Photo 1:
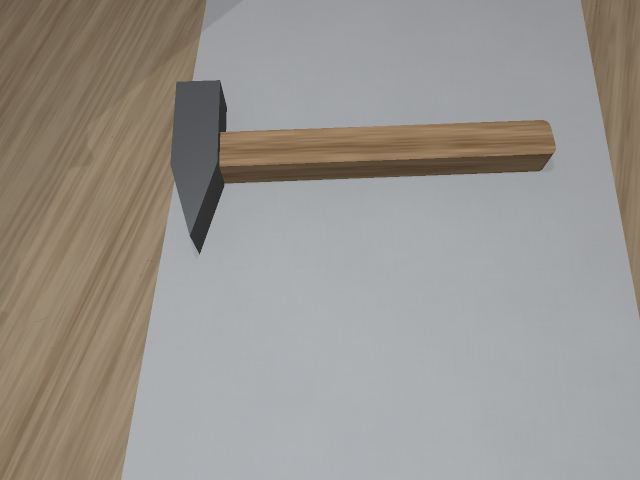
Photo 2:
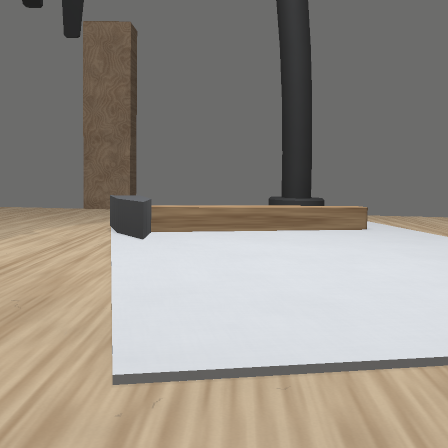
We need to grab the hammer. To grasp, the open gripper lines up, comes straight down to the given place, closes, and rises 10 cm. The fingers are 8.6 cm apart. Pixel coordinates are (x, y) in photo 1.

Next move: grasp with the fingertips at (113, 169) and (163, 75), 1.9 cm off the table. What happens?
The fingers miss it, and close on air.
